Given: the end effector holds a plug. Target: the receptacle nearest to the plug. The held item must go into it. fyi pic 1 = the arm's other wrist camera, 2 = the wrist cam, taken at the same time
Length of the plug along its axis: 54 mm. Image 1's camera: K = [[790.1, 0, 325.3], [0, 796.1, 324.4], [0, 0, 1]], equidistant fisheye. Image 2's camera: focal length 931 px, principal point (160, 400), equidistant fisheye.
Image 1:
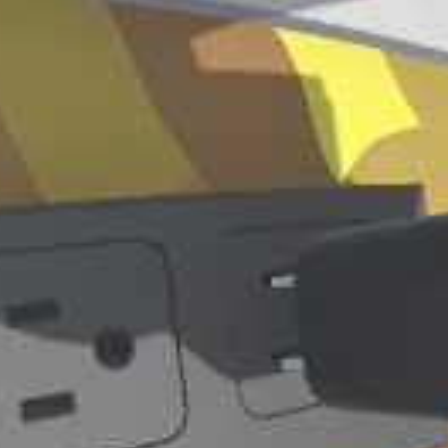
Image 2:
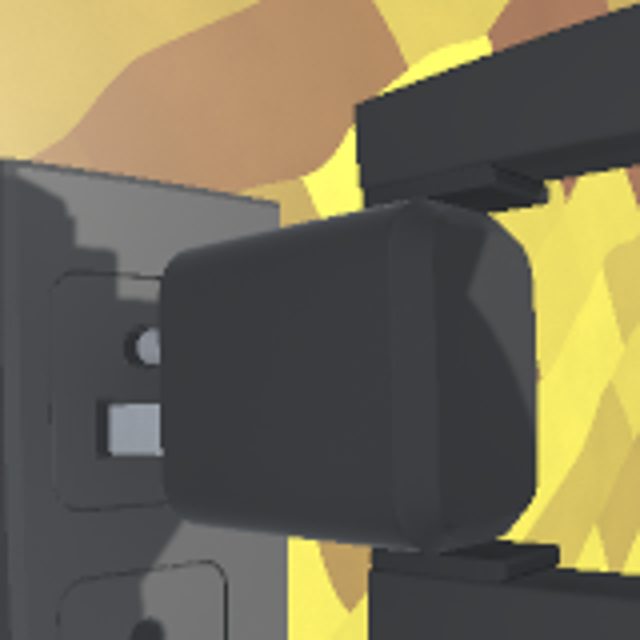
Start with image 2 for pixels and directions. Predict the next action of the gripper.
It's lined up and straight, so push it straight in.
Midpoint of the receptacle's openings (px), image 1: (313, 314)
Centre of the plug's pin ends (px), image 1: (317, 316)
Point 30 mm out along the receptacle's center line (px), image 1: (447, 307)
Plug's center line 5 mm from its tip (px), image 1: (336, 315)
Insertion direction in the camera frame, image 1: [-0.61, 0.02, 0.79]
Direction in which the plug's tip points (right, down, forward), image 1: [-0.61, 0.02, 0.79]
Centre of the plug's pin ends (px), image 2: (150, 390)
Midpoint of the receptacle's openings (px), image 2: (143, 390)
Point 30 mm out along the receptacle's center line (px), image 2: (300, 382)
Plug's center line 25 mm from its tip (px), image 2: (278, 384)
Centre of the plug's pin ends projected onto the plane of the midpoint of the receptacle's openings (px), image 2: (145, 390)
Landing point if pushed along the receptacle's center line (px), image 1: (313, 316)
